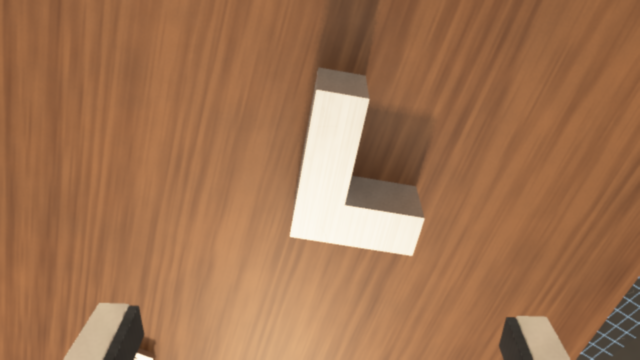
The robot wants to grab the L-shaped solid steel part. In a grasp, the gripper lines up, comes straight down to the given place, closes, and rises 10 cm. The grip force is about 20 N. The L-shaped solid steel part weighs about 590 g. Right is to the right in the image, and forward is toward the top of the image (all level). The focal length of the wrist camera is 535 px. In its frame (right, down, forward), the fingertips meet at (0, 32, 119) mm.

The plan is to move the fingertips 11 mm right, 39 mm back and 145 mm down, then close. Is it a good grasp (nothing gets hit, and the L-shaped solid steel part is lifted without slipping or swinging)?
Yes.

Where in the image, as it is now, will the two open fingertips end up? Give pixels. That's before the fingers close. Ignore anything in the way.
(269, 167) and (431, 172)

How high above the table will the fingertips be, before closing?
8 mm
